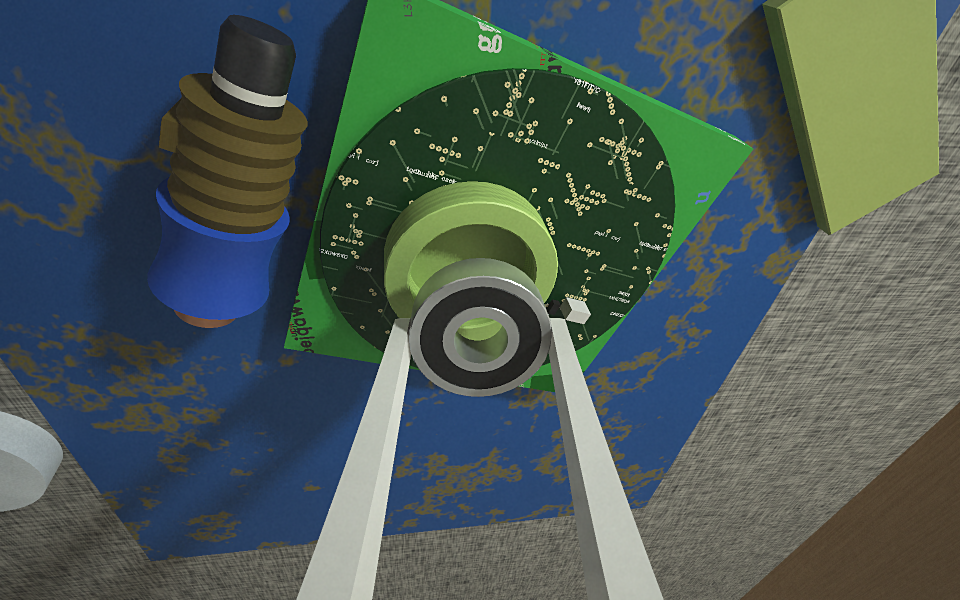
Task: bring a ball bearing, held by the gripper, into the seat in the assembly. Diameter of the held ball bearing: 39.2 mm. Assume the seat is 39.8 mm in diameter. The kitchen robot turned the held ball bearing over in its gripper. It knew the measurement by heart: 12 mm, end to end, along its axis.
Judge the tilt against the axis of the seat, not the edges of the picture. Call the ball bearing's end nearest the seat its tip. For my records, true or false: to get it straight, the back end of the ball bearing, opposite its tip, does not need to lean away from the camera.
False
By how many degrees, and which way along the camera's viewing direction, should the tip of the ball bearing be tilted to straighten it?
12.5° toward the camera
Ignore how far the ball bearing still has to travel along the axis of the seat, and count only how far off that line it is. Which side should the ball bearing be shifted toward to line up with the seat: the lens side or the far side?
the lens side
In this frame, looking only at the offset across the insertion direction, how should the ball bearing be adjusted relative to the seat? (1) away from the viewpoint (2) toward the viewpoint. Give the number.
2
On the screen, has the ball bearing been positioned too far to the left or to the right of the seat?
It has been positioned too far to the left.
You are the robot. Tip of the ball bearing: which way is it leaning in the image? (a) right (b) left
a
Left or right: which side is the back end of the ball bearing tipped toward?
Left
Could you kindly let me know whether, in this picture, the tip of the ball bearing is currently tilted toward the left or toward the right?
The tip is tilted toward the right.
